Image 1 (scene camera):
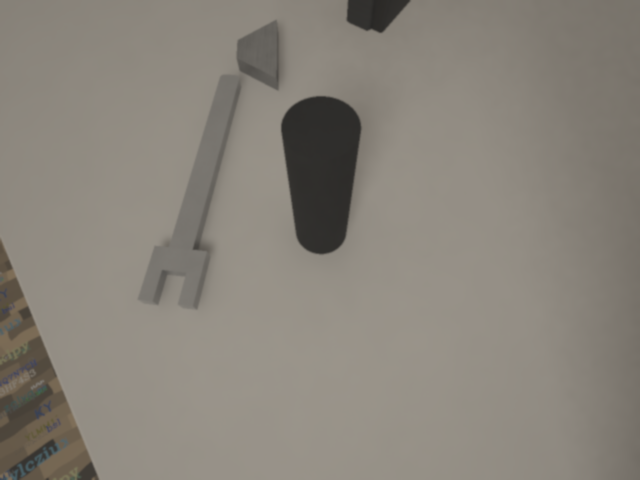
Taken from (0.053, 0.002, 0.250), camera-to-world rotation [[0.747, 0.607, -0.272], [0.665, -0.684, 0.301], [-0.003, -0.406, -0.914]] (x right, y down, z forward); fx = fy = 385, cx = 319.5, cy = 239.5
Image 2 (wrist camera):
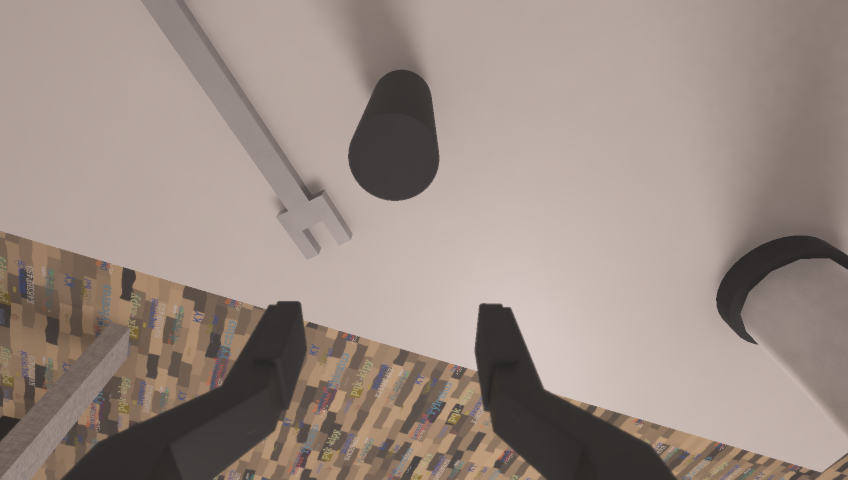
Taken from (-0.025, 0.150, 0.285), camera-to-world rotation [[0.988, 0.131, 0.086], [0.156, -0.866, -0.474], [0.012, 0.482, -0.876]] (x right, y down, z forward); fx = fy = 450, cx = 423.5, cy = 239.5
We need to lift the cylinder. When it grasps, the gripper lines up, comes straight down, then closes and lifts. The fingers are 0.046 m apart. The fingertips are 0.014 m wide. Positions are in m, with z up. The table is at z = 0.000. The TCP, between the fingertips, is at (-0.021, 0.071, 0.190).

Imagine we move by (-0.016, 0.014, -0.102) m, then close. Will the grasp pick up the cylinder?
No.

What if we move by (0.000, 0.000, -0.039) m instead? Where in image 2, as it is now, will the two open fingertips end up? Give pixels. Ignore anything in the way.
(329, 252) and (463, 254)

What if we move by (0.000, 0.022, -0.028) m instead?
(327, 208) and (481, 211)

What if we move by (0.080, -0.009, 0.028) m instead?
(617, 471) and (808, 472)

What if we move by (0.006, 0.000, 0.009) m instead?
(322, 351) and (504, 353)

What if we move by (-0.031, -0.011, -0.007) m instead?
(200, 326) and (361, 328)

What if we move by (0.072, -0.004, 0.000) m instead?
(559, 365) and (718, 367)
